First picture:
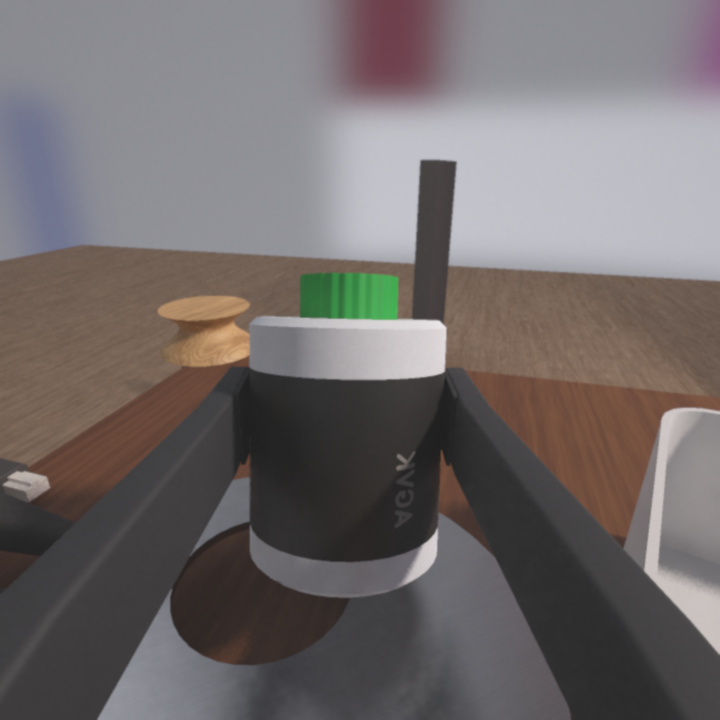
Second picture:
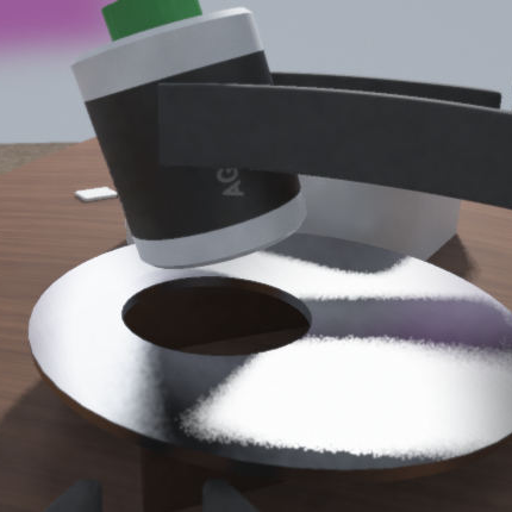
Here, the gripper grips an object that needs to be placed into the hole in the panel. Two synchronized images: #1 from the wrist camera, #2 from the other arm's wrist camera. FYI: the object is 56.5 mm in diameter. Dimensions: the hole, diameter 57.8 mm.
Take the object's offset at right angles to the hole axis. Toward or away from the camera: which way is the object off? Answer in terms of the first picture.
Toward the camera
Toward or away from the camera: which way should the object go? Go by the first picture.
Away from the camera
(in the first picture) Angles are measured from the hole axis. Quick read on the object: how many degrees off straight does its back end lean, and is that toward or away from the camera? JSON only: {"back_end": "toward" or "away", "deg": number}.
{"back_end": "away", "deg": 17}
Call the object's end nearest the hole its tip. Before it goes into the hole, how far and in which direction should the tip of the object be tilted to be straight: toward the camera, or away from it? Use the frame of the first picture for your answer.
17° away from the camera
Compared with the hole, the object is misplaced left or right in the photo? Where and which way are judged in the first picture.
Right
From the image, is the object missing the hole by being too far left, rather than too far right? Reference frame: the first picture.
No
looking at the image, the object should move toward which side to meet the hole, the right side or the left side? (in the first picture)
the left side
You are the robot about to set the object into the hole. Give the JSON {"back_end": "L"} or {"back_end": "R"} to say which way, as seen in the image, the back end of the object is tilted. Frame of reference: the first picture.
{"back_end": "R"}
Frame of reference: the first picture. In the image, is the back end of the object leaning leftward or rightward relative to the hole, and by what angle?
Rightward, 3°
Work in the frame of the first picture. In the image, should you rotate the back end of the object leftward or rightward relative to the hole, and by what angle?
Leftward, 3°
